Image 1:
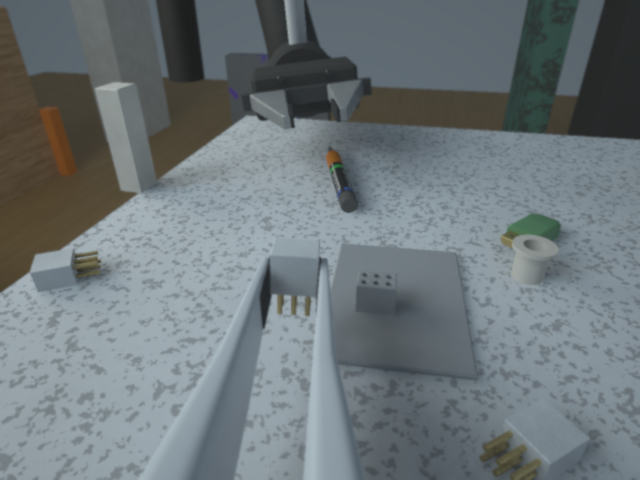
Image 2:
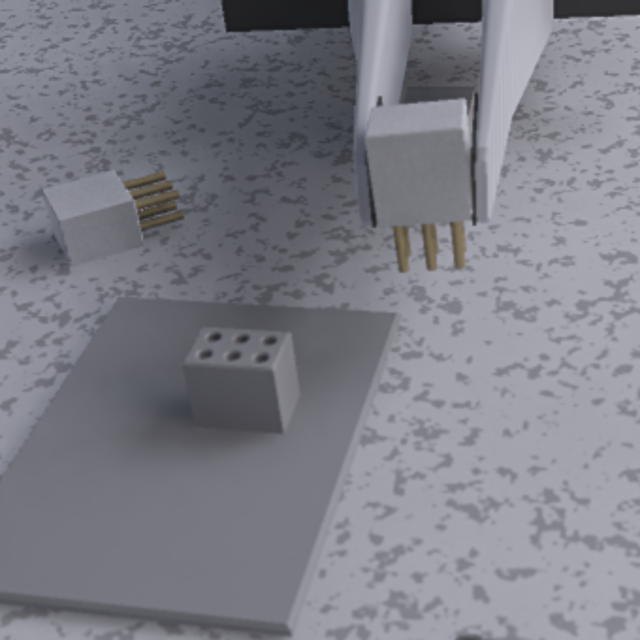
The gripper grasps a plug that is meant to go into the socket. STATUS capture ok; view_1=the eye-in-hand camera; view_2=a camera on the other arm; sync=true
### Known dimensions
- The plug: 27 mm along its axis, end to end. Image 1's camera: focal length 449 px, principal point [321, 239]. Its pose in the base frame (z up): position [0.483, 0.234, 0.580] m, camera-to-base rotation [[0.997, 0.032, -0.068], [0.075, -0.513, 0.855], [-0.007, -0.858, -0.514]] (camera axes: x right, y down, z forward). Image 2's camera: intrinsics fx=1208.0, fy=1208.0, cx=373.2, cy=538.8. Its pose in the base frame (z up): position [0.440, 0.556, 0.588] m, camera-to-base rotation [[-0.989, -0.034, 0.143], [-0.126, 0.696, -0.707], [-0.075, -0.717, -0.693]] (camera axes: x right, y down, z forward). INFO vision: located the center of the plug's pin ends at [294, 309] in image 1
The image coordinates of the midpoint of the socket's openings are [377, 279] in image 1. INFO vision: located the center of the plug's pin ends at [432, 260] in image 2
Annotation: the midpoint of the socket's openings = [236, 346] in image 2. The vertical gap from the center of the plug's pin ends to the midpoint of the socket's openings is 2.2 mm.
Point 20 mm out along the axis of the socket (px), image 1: [380, 238]
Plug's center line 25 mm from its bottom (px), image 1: [295, 253]
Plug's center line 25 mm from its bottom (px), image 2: [417, 130]
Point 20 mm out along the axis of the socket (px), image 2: [217, 244]
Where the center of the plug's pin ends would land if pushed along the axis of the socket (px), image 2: [433, 271]
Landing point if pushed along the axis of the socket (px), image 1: [294, 313]
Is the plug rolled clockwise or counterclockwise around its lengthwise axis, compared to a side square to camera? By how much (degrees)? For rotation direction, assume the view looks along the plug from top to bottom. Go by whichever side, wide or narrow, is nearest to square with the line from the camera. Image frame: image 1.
Clockwise, 4°
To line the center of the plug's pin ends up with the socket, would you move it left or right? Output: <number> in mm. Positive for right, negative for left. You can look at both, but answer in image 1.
+33
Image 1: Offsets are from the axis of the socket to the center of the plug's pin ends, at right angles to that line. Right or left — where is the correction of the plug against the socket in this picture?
Right
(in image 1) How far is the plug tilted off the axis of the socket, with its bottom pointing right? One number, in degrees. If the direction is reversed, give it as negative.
-4
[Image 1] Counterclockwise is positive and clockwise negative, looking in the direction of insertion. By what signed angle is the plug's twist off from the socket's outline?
+7°
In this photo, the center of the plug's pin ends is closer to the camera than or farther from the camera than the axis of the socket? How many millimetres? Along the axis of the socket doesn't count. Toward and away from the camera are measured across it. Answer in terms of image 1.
Closer, 23 mm
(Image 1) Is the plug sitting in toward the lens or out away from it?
in
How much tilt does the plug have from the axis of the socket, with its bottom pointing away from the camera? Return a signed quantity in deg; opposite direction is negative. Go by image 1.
0
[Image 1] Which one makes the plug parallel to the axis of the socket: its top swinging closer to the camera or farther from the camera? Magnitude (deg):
0°
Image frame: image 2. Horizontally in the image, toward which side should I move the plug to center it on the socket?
The left.
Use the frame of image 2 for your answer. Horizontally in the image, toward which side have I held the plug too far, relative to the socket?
The right.
